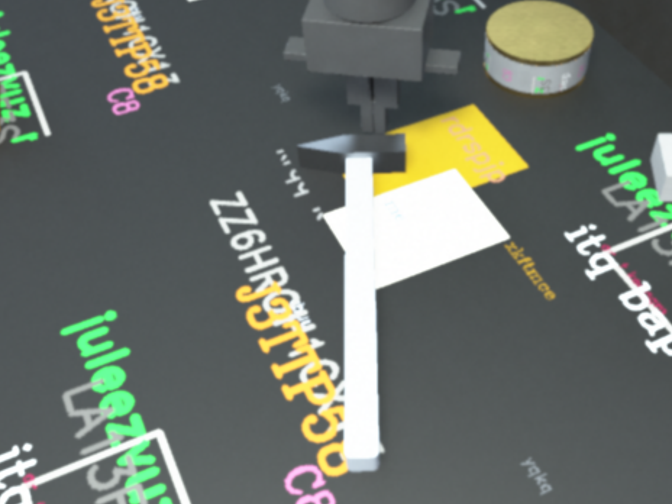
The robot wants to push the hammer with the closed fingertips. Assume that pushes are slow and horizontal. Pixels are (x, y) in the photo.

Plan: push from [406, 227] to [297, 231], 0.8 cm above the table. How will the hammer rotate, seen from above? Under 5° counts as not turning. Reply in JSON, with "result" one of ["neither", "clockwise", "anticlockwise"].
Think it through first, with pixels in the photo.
In the photo, it goes mostly left.
The center of mass is at [362, 175].
The push's line passes below the center of mass.
Pushing left, below the center of mass, turns it clockwise.
Answer: {"result": "clockwise"}
